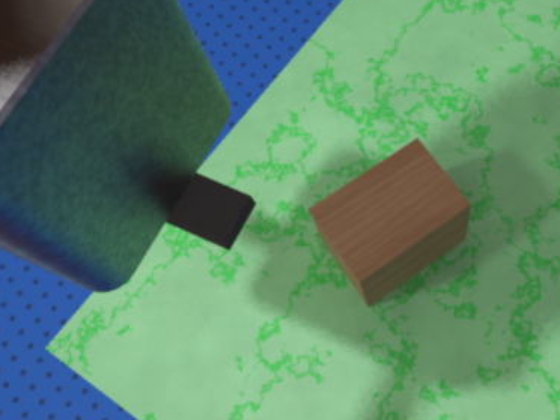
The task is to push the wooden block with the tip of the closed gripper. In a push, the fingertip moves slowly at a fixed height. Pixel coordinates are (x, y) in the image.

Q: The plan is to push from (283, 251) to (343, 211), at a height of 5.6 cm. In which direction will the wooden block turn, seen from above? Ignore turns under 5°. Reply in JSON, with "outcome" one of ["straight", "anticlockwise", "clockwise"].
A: {"outcome": "clockwise"}
